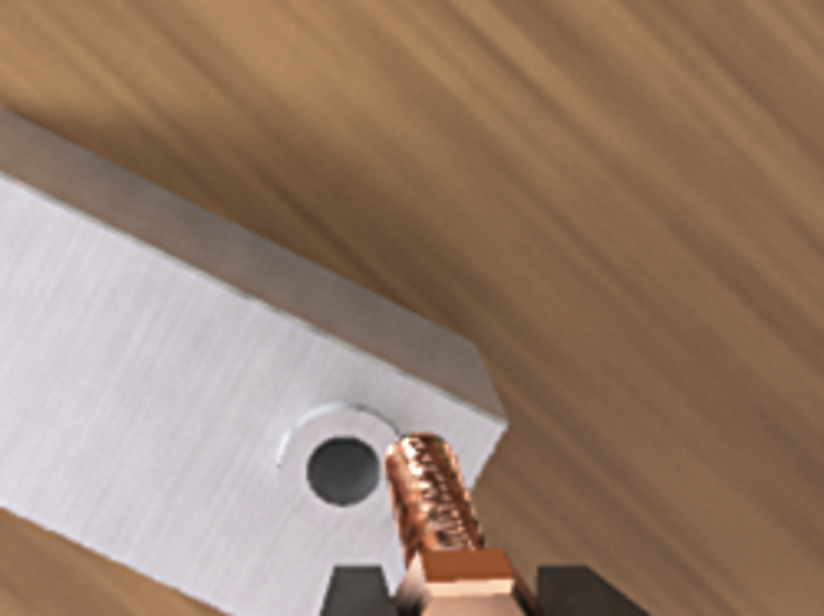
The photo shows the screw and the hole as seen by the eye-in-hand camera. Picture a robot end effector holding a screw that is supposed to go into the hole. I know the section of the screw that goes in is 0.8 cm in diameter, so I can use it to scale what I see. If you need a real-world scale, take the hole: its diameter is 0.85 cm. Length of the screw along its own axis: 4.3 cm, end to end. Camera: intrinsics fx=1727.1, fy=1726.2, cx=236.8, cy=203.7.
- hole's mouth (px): (343, 471)
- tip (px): (420, 464)
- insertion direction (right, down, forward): [0.00, -0.22, 0.98]
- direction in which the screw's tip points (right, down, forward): [0.00, -0.22, 0.97]
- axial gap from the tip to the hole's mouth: 9 mm
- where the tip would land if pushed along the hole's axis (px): (411, 433)
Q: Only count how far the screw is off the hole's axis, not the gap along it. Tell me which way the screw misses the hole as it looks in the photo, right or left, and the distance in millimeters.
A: Right, 8 millimeters
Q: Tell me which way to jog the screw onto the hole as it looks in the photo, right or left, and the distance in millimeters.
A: Left, 8 millimeters
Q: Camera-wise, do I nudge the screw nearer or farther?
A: farther
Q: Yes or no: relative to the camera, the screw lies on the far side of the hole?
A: No
